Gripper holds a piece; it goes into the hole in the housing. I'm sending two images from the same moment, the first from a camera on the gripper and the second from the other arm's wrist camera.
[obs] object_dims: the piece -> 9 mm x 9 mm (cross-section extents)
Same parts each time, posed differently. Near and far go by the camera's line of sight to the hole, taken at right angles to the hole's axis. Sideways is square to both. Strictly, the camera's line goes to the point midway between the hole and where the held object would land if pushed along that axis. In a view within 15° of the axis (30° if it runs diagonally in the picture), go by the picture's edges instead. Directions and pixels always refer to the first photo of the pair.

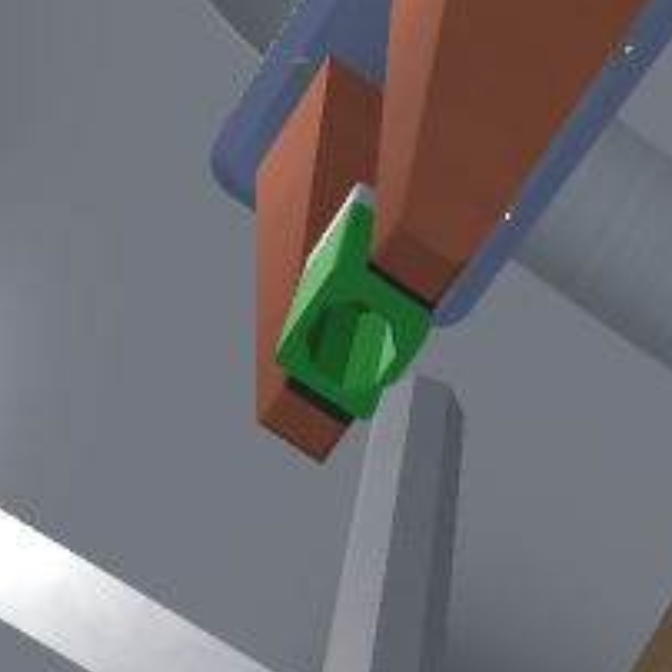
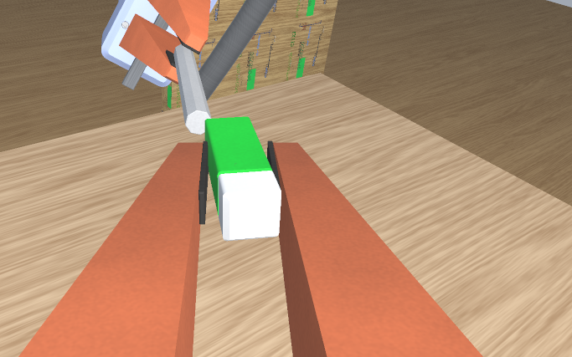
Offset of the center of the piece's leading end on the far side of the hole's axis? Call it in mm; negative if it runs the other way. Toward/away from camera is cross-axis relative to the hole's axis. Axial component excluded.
-3

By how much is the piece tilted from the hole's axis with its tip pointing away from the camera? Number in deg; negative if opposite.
0

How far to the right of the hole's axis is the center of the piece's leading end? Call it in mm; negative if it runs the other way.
9

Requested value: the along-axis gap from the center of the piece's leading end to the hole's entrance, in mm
28 mm

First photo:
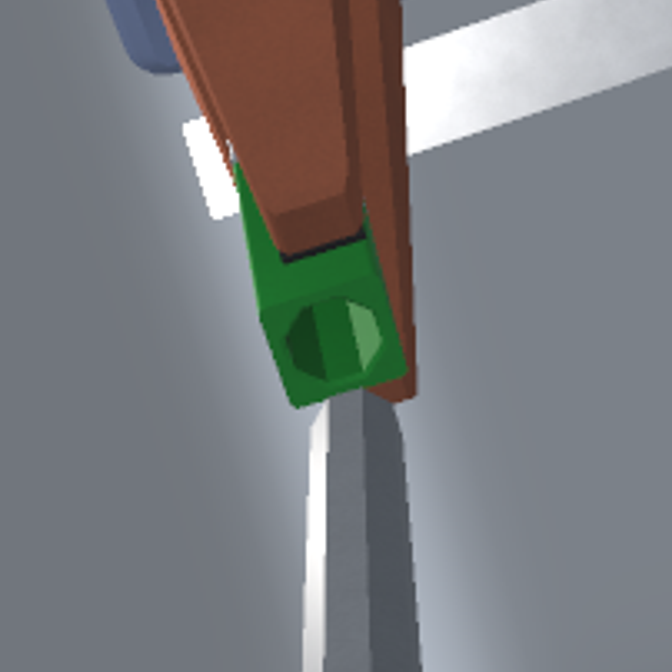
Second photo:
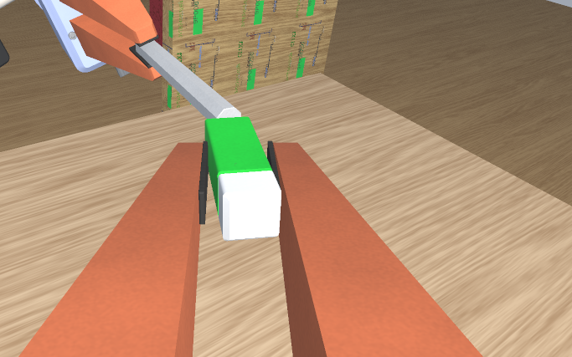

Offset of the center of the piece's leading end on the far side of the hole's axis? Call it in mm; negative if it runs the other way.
2

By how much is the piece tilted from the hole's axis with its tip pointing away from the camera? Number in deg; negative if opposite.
18

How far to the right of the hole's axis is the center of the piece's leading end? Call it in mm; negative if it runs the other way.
0

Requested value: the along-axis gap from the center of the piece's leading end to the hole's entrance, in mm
13 mm

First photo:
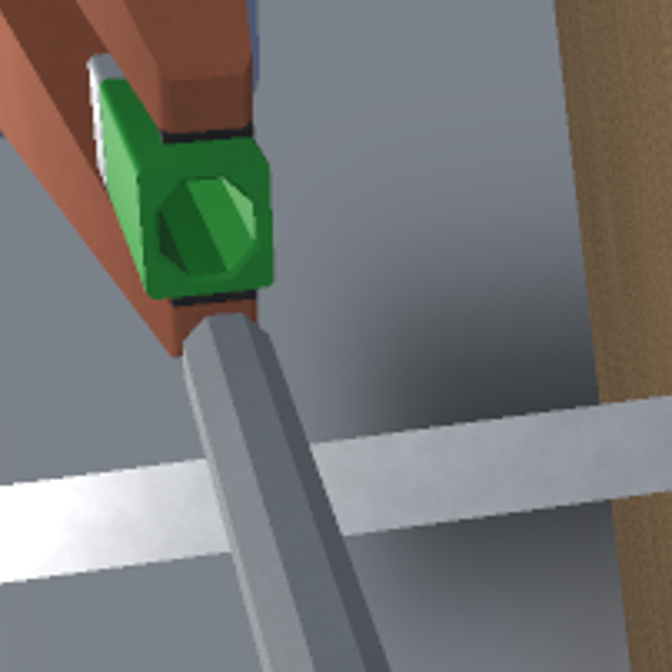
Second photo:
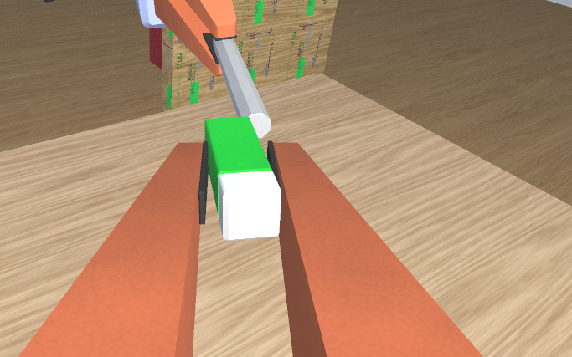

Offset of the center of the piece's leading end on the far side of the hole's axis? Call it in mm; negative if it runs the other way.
10

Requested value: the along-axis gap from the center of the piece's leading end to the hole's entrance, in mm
8 mm

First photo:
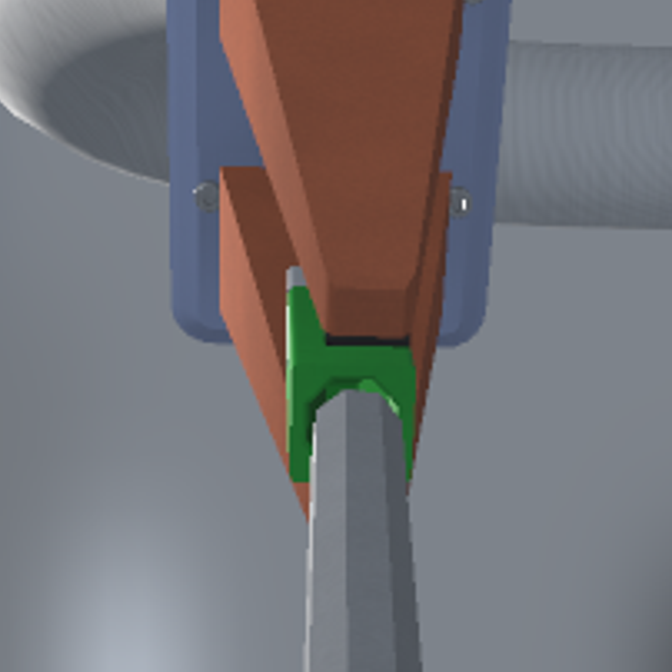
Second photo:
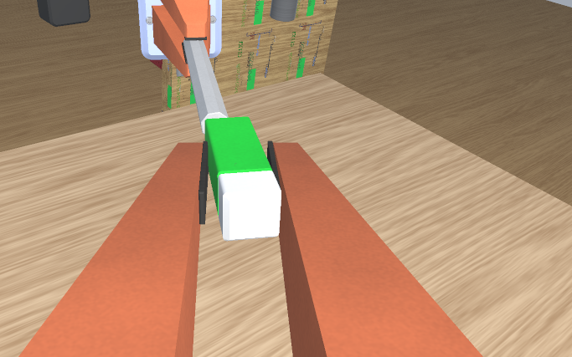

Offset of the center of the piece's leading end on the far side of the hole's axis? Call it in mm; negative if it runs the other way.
-2

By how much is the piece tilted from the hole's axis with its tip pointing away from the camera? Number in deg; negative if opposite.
0

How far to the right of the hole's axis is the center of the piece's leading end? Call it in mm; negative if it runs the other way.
0

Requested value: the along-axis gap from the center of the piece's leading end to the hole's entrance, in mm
10 mm
